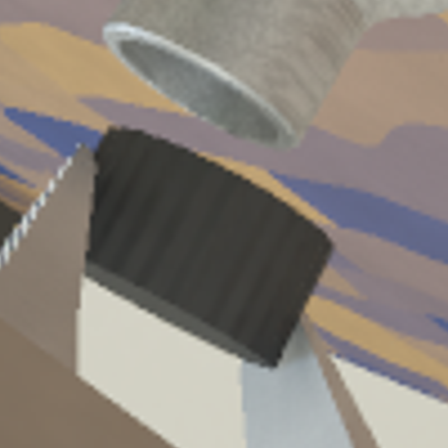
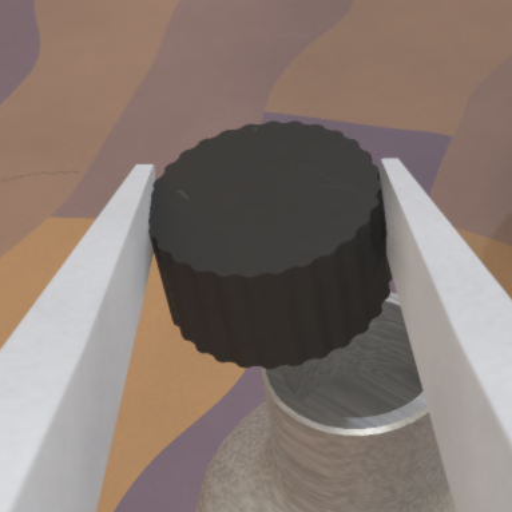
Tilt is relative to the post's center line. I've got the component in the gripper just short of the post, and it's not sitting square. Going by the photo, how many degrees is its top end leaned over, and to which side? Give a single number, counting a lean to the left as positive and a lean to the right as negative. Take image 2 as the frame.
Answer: 3°

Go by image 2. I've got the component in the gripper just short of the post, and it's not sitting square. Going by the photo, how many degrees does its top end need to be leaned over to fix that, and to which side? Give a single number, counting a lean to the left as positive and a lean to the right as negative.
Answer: -3°

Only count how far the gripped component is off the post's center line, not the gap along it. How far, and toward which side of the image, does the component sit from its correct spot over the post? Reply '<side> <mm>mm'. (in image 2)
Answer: left 8.4mm

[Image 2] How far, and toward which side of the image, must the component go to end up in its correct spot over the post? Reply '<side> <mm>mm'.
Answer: right 8.4mm

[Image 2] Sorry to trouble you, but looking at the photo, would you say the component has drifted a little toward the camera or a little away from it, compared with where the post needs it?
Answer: away

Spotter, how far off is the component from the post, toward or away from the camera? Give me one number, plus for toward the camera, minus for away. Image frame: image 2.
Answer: -7.1 mm

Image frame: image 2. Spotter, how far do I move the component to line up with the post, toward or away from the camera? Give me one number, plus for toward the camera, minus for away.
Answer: +7.1 mm
